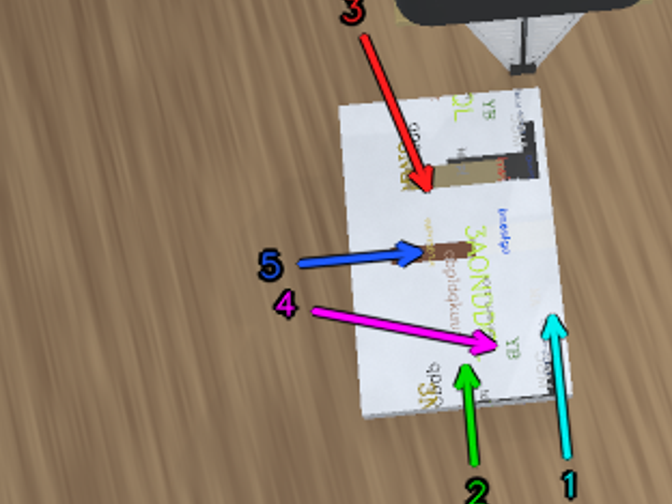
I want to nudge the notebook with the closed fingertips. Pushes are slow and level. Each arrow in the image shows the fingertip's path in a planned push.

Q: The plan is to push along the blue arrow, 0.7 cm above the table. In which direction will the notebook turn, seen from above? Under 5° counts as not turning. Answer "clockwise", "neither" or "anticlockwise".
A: neither

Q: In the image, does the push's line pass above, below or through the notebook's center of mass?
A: Through it

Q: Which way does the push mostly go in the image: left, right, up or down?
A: right

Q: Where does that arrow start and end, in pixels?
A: From [301, 263] to [417, 252]
